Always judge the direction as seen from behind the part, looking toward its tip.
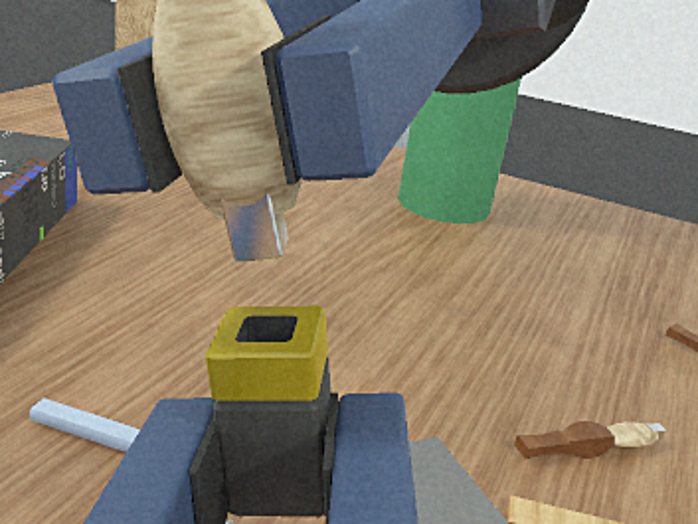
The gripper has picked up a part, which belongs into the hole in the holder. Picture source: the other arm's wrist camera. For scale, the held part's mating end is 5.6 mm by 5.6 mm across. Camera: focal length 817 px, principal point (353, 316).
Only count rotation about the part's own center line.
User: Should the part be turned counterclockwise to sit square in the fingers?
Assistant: no
